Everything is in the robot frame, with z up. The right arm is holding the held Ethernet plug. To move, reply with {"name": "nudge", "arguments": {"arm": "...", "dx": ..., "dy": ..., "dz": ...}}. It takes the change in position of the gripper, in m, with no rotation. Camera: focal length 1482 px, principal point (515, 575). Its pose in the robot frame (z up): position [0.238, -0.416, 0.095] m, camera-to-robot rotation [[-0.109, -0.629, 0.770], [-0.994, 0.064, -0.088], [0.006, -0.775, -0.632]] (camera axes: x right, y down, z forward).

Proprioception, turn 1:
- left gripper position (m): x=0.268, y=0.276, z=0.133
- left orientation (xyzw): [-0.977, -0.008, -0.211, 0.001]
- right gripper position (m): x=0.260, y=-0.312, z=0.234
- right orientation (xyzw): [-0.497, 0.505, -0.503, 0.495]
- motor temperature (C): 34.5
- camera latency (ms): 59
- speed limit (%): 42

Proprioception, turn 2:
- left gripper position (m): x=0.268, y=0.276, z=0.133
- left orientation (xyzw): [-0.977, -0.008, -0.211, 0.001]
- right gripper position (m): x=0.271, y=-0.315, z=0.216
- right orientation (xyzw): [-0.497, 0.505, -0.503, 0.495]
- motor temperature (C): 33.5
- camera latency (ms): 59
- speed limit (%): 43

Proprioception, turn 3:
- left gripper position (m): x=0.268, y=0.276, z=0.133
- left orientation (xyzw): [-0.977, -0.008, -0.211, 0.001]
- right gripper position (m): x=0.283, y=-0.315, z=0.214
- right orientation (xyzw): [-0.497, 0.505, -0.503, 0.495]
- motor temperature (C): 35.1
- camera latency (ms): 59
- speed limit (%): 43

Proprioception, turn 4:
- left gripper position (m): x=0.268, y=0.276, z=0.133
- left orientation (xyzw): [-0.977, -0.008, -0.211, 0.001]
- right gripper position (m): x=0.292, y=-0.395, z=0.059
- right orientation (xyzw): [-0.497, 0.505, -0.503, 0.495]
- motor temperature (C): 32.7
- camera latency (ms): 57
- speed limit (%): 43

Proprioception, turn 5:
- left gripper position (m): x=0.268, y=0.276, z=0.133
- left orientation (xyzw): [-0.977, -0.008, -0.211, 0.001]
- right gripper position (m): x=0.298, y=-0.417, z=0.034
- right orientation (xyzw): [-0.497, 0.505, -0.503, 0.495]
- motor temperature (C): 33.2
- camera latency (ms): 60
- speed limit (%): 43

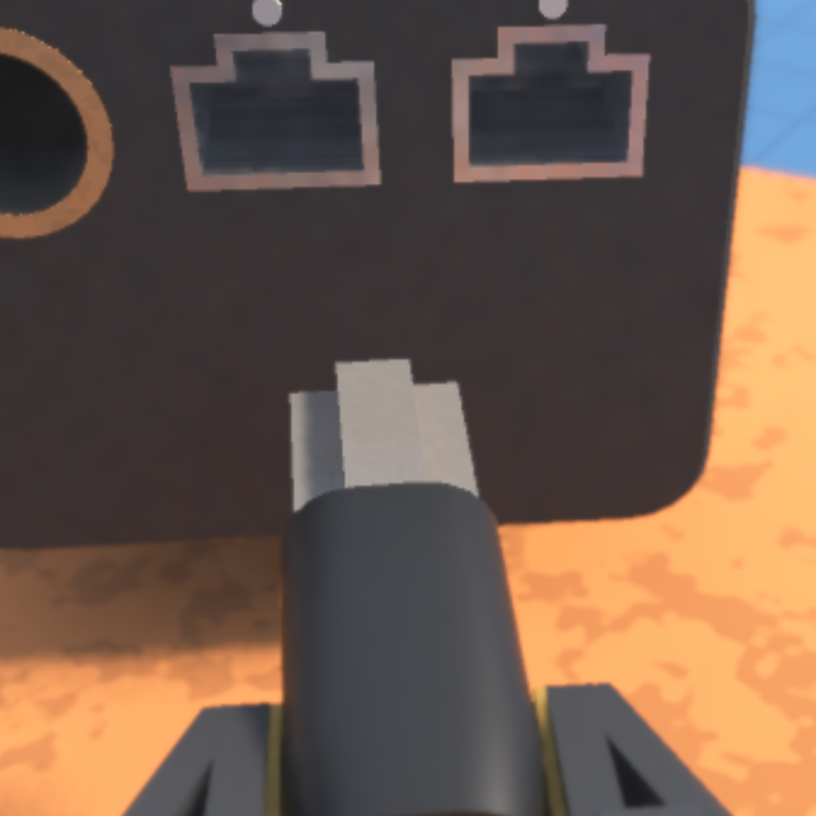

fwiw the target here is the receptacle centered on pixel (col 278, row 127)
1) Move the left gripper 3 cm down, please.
{"name": "nudge", "arguments": {"arm": "left", "dx": 0.000, "dy": 0.000, "dz": -0.030}}
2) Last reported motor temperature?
33.2 C
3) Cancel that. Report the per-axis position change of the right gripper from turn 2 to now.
x=0.027, y=-0.102, z=-0.182
